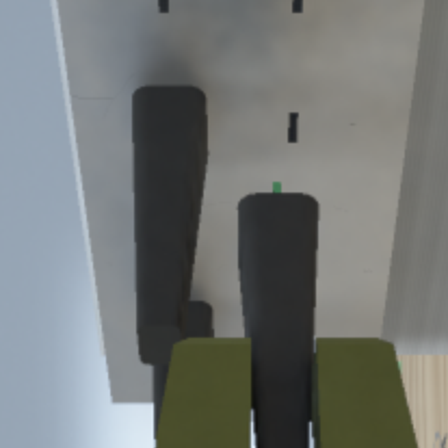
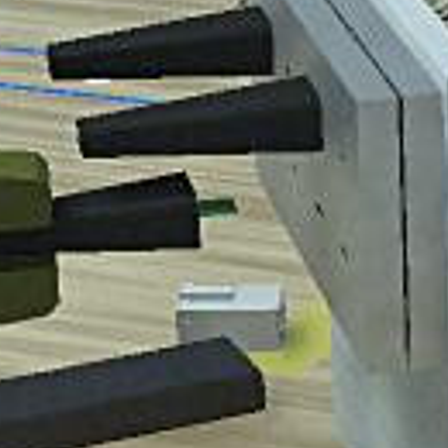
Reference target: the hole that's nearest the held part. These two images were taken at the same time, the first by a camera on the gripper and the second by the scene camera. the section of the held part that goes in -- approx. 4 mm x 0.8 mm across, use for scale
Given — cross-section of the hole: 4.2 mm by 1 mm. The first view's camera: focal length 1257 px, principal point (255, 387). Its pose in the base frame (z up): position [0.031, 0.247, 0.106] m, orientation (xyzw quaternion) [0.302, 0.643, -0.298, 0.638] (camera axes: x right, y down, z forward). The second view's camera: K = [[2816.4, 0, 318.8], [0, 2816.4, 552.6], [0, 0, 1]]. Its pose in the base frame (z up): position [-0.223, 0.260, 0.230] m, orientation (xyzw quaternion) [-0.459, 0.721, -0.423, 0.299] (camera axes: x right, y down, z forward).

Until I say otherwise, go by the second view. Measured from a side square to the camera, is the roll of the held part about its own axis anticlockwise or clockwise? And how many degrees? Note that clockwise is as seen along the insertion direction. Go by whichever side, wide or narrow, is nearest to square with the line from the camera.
Hard to tell from this view: probably between 48.0 deg clockwise and 4.0 deg anticlockwise. I'd look again from closer, or from another side.

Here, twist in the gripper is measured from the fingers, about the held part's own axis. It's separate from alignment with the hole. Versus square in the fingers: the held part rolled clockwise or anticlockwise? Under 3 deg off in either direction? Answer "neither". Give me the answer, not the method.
neither

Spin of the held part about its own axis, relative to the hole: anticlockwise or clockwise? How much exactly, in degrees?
0.0 deg

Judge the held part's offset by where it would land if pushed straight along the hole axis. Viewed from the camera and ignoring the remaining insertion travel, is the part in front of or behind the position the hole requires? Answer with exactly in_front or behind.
in_front
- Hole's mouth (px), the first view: (293, 127)
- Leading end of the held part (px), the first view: (276, 196)
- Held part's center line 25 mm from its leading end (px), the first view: (281, 393)
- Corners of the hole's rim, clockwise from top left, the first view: (288, 112), (298, 112), (297, 143), (287, 143)
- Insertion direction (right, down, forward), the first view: [-0.01, -0.78, 0.62]
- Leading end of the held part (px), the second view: (234, 205)
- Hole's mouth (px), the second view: (318, 208)
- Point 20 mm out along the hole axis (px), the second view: (166, 225)
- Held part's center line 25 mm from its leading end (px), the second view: (41, 227)
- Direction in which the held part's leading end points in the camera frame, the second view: [0.98, -0.13, 0.16]
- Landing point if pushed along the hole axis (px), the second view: (318, 195)
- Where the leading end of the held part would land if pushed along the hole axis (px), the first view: (274, 124)
